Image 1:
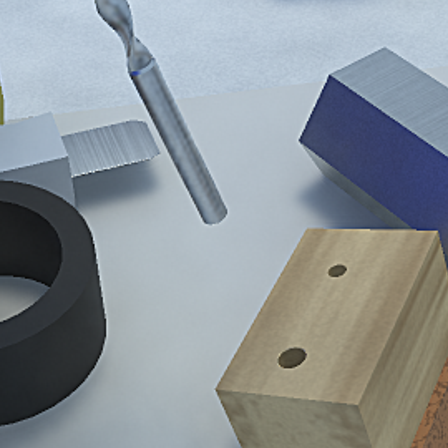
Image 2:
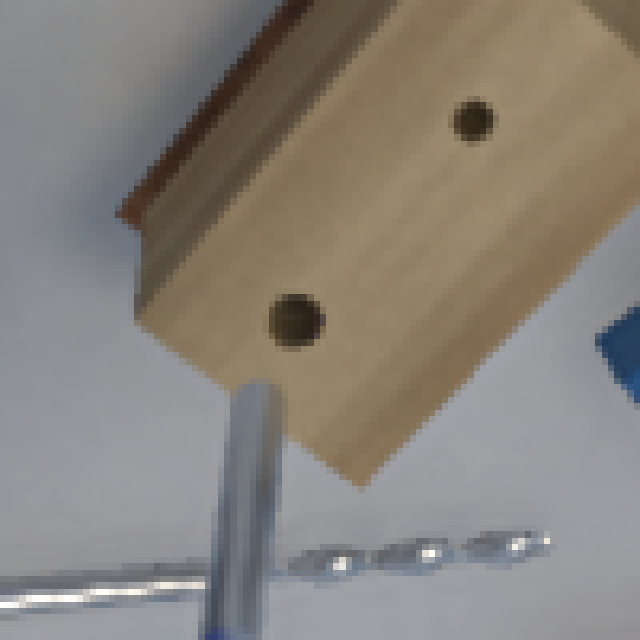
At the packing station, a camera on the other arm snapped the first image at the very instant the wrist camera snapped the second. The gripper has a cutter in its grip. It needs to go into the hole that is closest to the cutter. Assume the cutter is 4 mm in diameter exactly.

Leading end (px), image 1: (215, 217)
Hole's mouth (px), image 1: (291, 357)
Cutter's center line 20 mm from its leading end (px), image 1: (163, 111)
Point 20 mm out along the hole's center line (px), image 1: (254, 260)
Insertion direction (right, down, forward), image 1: [0.32, 0.71, 0.62]
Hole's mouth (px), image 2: (295, 322)
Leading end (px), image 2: (260, 402)
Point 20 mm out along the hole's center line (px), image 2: (297, 444)
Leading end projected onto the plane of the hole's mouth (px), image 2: (261, 247)
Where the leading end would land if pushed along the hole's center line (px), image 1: (265, 340)
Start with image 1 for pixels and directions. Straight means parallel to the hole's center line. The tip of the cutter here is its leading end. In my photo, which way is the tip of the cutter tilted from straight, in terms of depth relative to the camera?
Away from the camera
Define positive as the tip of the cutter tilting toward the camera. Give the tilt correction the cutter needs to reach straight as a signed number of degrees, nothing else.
5
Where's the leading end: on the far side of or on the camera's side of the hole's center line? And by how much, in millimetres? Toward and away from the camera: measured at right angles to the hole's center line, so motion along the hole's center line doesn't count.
6 mm to the far side
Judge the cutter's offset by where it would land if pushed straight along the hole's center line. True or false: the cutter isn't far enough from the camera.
False
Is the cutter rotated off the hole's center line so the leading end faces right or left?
Right
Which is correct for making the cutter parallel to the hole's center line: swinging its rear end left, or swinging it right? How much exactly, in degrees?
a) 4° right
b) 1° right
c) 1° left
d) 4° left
a
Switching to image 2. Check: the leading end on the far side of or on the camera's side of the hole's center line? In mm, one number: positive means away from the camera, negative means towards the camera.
-6
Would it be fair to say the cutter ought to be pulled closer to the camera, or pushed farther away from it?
pushed
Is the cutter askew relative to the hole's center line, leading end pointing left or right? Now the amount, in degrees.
4° right
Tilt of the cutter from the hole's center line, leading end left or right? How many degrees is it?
4° right
